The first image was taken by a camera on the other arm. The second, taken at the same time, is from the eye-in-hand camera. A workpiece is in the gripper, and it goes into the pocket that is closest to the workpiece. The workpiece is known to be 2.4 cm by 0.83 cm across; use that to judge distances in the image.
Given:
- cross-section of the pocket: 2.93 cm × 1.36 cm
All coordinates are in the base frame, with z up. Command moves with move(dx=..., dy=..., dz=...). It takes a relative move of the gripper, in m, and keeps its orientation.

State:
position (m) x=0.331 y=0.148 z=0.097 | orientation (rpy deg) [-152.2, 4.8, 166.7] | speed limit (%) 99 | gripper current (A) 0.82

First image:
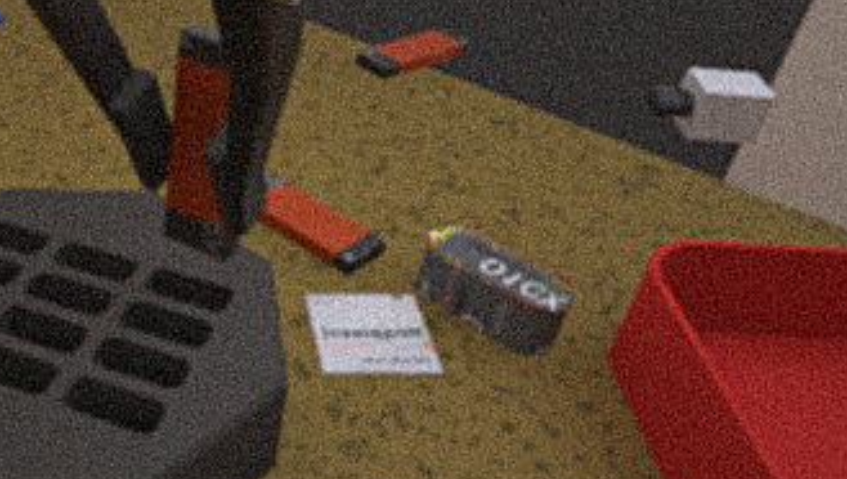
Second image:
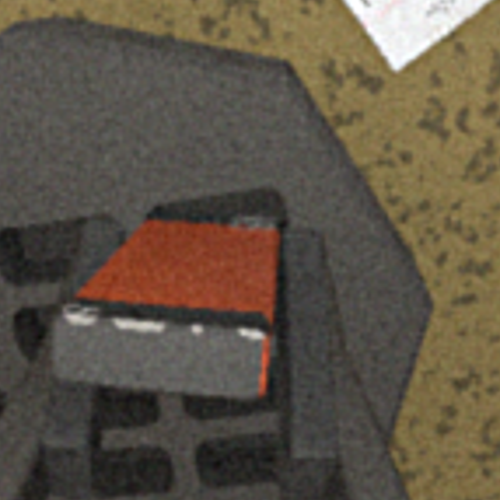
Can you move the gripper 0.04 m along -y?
move(dx=0.000, dy=-0.040, dz=0.000)
